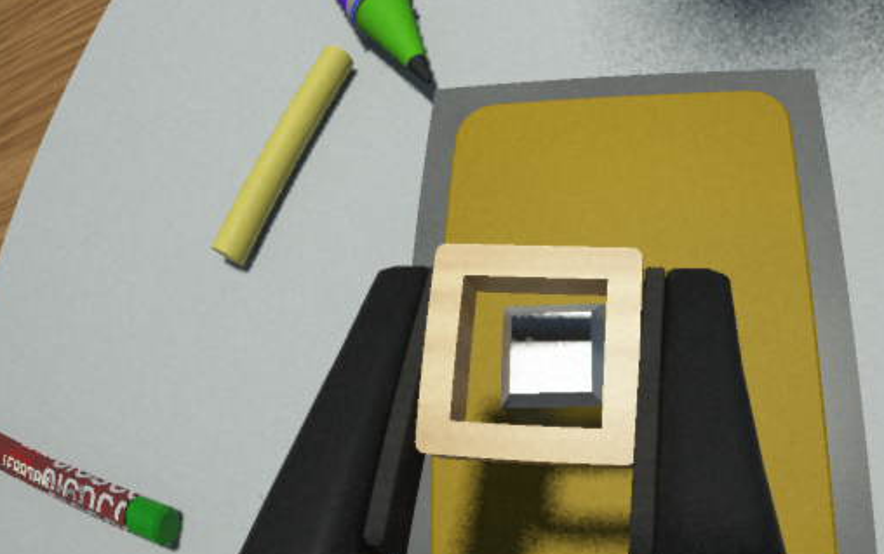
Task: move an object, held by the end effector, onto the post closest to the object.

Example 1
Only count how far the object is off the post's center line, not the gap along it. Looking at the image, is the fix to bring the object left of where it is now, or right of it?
The fix is to bring it left.
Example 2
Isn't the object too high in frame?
No
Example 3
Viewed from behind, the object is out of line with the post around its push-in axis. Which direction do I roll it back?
Counterclockwise
